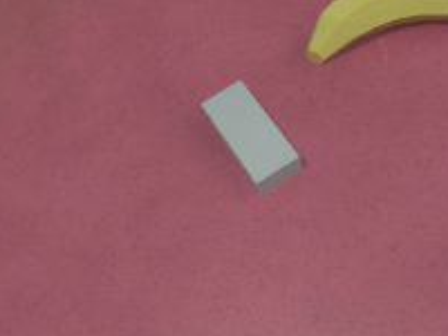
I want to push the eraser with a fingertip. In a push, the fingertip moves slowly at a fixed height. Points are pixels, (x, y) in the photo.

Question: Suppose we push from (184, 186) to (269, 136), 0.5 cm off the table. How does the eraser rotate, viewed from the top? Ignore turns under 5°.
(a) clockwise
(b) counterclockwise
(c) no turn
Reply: b
